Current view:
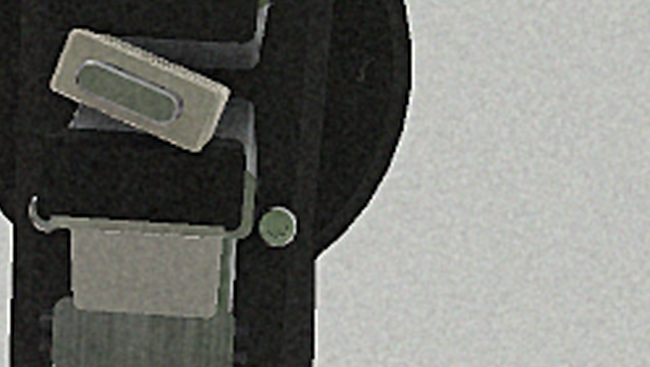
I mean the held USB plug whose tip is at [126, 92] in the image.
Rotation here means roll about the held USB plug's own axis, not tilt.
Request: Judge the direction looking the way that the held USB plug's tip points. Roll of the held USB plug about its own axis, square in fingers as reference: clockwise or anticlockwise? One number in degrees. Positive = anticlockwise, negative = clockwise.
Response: 19
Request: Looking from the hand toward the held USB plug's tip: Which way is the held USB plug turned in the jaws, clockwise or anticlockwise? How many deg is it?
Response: anticlockwise, 19°
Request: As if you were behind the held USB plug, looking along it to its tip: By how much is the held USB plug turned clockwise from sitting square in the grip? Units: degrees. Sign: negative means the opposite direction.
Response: -19
